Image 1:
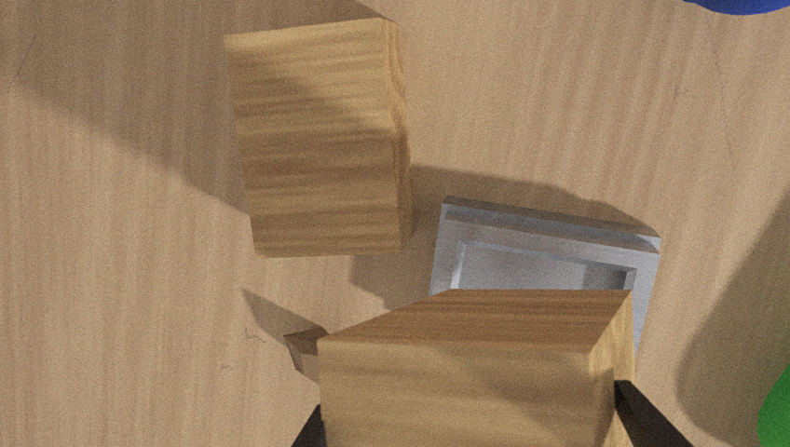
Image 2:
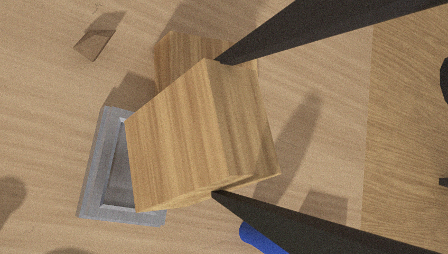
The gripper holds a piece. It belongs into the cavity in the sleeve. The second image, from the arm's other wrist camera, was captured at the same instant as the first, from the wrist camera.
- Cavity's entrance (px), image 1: (535, 307)
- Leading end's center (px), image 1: (537, 345)
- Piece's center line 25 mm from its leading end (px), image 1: (510, 371)
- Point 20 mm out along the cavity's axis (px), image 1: (537, 335)
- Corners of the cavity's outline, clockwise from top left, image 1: (464, 246), (628, 274), (606, 368), (449, 338)
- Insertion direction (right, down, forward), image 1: [0.19, -0.24, 0.95]
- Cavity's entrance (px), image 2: (138, 166)
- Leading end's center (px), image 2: (155, 164)
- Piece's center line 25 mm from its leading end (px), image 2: (184, 149)
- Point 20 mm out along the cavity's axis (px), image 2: (150, 165)
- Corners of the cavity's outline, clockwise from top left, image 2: (122, 121), (169, 133), (155, 211), (103, 204)
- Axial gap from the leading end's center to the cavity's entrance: 26.0 mm
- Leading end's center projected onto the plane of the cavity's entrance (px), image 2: (138, 166)
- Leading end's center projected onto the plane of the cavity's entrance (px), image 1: (535, 307)
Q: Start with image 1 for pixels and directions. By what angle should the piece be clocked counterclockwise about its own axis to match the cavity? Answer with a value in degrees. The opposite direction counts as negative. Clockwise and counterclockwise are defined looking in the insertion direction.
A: -14
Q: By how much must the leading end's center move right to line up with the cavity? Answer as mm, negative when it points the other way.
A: 0.0
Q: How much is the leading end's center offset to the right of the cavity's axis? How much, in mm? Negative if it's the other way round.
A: 0.0
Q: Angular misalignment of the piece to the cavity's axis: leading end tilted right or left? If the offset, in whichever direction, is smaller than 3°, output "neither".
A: Right
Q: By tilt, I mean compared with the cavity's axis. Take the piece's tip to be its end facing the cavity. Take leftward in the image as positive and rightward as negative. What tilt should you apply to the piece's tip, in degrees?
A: 13°
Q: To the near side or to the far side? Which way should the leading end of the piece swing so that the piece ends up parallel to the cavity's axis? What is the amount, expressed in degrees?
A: 12° to the near side
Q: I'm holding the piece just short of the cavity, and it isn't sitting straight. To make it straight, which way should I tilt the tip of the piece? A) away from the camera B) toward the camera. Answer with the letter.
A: B
